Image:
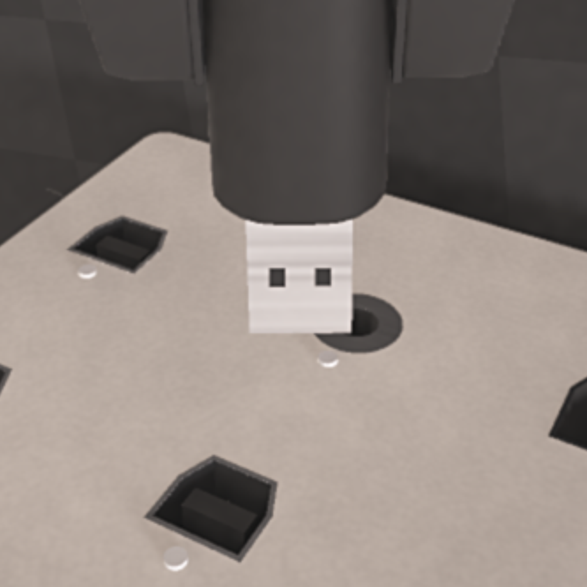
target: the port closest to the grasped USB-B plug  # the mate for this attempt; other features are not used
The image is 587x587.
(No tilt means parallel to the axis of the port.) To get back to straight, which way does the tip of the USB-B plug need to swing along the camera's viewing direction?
Toward the camera
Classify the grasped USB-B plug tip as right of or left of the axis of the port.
Right
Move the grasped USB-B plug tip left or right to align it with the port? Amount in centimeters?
Left, 0.7 cm
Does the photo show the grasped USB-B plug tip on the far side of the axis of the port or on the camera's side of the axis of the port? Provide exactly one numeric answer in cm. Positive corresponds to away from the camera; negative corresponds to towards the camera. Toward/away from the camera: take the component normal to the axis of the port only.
0.2
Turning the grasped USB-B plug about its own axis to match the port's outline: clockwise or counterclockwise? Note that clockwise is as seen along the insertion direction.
Clockwise
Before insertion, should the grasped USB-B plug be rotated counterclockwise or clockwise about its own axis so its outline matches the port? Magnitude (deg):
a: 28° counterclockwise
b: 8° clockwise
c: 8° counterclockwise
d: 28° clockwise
d
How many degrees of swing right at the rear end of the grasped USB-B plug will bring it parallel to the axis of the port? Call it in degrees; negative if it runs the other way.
1
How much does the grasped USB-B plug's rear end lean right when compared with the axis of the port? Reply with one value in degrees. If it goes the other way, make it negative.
-1
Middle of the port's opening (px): (219, 503)
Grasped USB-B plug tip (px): (300, 304)
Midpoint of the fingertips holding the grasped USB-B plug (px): (297, 54)
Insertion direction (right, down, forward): [-0.01, 0.91, 0.42]
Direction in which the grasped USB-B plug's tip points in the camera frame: [0.01, 0.90, 0.45]
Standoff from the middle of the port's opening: 2.0 cm
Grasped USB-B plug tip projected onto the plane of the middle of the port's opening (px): (298, 484)
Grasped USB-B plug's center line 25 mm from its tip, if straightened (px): (303, 26)
